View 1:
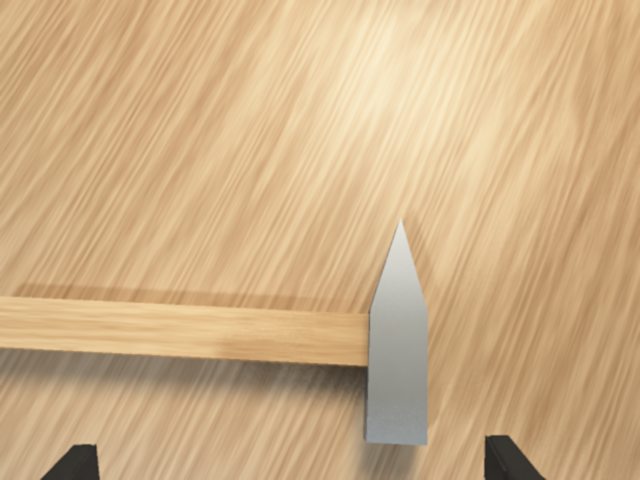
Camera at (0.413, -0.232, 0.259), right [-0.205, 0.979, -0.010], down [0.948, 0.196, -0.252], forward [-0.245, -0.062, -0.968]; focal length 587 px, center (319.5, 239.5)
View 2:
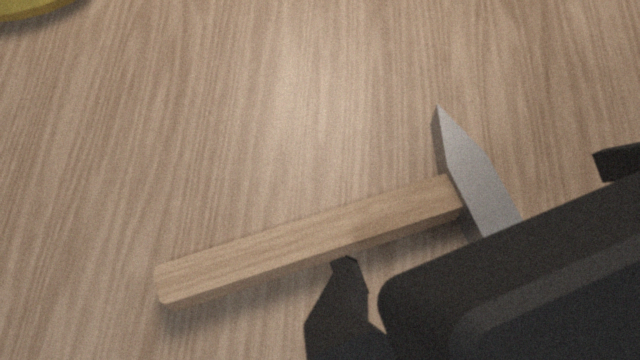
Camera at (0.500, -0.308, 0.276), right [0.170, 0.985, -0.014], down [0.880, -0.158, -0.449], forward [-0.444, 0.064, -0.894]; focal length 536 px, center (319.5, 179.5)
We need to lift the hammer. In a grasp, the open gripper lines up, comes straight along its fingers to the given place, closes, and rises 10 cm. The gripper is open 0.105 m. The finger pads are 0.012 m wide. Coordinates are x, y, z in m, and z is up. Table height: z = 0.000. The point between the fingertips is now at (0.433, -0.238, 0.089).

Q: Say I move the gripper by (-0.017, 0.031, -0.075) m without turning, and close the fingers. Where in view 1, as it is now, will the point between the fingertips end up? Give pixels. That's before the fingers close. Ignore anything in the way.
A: (387, 411)

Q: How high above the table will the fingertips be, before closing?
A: 0.014 m

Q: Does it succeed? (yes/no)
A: yes
